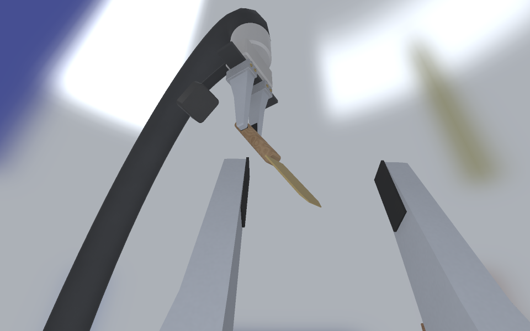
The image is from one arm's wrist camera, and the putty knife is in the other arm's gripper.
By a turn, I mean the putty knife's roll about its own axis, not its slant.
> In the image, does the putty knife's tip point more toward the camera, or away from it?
toward
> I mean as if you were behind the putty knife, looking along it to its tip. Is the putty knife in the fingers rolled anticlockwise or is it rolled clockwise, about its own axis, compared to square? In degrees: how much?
12.4° clockwise
